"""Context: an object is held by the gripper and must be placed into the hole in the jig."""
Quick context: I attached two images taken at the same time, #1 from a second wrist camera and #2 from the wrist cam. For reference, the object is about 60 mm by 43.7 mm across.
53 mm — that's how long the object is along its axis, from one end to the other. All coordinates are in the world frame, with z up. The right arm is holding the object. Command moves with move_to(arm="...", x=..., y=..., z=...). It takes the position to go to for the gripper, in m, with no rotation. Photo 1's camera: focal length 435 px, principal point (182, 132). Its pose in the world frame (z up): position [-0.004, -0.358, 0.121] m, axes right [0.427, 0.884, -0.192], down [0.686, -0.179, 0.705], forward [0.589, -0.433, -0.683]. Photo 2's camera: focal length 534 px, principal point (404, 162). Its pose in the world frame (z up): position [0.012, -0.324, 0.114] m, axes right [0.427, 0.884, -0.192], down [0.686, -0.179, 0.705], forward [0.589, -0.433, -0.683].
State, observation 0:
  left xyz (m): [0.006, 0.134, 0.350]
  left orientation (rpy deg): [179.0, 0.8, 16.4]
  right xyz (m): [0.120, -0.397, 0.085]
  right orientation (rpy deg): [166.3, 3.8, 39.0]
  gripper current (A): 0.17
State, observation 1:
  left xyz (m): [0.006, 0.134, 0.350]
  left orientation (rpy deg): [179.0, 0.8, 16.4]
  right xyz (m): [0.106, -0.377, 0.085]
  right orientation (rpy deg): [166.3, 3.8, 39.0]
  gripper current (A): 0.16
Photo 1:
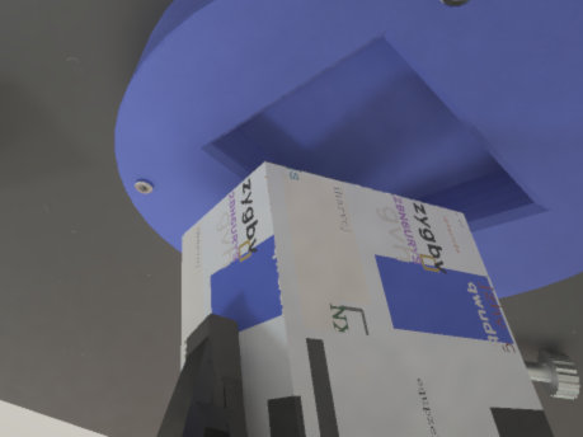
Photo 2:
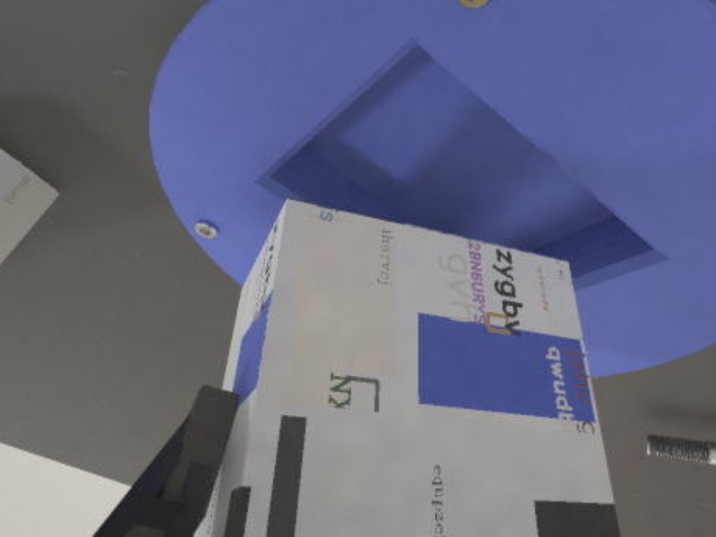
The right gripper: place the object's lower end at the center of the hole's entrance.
move_to(arm="right", x=0.100, y=-0.361, z=0.077)
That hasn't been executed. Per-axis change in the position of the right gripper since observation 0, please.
[-0.014, 0.020, 0.000]
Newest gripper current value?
0.16 A
